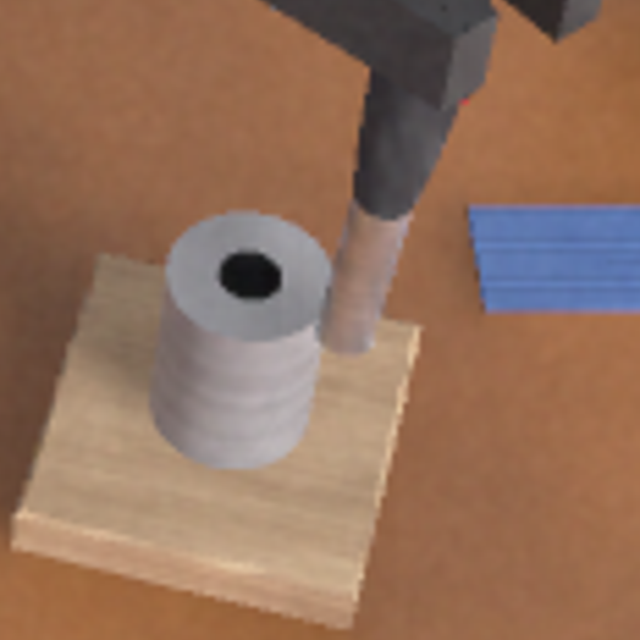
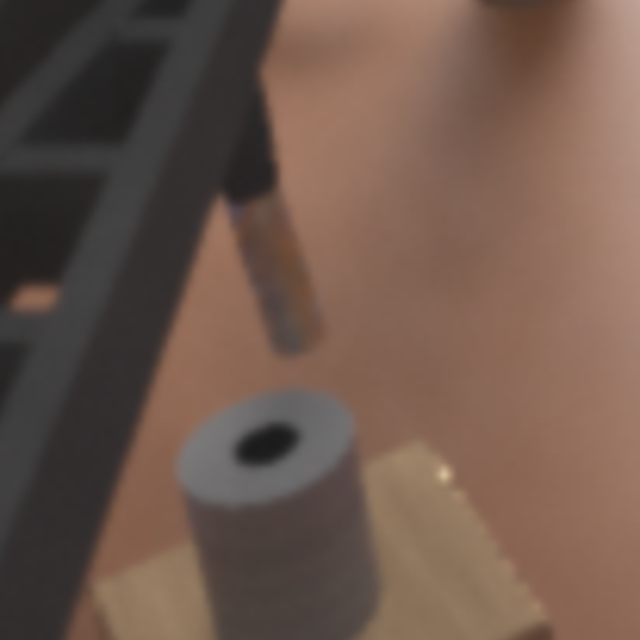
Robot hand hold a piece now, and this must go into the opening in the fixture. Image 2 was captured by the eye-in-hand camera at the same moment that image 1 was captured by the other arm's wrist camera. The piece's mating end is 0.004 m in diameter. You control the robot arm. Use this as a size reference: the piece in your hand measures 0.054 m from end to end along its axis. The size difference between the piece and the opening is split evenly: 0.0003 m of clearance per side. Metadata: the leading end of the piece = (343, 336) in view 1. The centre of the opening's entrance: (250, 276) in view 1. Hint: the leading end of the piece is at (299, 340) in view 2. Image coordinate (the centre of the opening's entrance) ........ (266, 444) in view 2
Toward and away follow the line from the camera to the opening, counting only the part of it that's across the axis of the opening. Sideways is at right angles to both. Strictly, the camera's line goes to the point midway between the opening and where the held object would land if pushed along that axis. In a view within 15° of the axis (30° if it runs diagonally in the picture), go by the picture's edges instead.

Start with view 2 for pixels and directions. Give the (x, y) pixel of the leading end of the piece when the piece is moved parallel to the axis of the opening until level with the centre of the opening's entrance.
(303, 362)
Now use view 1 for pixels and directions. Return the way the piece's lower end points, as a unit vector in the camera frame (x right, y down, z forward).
[-0.08, 0.69, 0.72]
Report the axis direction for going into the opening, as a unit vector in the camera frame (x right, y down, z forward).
[-0.01, 0.64, 0.77]
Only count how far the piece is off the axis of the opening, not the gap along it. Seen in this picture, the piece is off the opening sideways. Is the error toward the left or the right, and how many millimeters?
Toward the right, 7 mm
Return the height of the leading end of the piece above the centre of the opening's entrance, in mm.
2 mm
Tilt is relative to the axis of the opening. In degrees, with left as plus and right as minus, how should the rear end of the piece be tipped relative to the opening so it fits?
+3°
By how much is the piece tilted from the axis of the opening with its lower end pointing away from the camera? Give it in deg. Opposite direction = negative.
-5
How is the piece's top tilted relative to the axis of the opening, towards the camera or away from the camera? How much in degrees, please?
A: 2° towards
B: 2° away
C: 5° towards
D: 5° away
D
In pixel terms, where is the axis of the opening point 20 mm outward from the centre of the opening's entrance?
(281, 81)
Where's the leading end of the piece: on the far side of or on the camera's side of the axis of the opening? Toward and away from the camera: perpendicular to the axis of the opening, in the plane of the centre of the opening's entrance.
Camera's side
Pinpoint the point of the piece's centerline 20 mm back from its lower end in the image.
(404, 126)
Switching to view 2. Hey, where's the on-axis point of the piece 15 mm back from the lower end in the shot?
(245, 170)
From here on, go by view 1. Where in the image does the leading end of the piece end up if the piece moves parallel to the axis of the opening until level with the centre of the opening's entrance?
(340, 353)
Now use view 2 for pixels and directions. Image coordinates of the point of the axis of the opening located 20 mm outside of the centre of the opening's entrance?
(217, 205)
